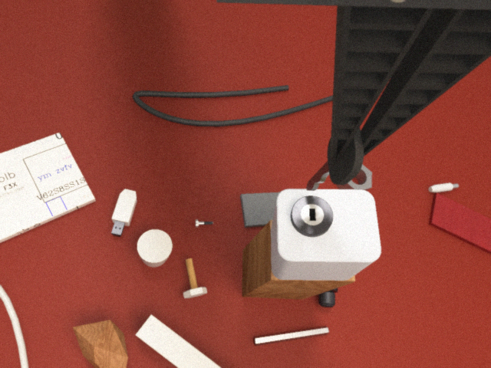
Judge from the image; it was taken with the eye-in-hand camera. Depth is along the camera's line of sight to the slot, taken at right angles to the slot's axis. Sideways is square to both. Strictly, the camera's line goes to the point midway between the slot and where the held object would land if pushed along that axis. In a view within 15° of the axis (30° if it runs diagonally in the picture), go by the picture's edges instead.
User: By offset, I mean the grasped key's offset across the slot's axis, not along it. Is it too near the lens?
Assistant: No

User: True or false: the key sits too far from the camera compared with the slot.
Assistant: True

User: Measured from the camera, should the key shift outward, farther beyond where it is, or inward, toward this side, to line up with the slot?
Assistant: Inward

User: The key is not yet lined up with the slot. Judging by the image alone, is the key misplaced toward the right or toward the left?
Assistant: Toward the left

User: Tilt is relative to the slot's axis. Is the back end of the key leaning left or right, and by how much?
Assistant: Right, 12°

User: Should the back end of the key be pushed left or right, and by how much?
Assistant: Left, 12°
